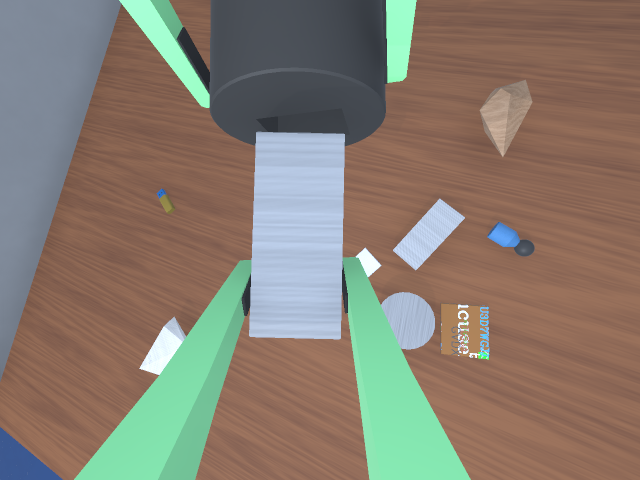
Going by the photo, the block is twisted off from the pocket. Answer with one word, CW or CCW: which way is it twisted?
CW
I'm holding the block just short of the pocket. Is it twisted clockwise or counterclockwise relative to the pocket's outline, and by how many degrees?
Clockwise, 13 degrees.
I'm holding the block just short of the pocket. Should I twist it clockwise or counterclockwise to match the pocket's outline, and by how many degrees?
Counterclockwise, 13 degrees.
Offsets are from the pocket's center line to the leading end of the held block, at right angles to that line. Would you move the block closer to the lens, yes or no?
No
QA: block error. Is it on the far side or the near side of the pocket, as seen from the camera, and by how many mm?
Near side, 4.7 mm
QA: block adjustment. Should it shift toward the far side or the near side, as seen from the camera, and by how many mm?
Far side, 4.7 mm
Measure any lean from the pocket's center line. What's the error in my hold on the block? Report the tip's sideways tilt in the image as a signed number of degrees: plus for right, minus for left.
2°
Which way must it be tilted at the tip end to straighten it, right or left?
left
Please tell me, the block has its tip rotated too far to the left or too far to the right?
Too far to the right.
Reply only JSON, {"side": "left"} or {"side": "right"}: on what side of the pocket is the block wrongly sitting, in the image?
{"side": "left"}
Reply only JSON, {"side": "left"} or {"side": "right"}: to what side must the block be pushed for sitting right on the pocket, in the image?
{"side": "right"}
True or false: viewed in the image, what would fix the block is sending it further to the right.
True
